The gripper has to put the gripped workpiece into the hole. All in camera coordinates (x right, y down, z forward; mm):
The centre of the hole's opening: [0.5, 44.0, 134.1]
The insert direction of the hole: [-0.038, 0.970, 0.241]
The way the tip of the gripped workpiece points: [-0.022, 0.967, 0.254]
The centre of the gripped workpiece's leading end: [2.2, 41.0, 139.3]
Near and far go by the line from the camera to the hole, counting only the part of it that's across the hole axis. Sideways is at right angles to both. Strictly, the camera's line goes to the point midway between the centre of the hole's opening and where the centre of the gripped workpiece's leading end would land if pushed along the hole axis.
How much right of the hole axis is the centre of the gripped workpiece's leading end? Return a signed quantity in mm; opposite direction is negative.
+1

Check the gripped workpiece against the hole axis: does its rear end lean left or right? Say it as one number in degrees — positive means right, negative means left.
-1

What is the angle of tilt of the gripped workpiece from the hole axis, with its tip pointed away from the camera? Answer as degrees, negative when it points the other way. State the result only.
+1

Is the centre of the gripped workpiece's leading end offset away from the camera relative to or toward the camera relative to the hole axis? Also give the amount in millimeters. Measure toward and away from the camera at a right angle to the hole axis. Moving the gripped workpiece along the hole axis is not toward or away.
Away, 6 mm
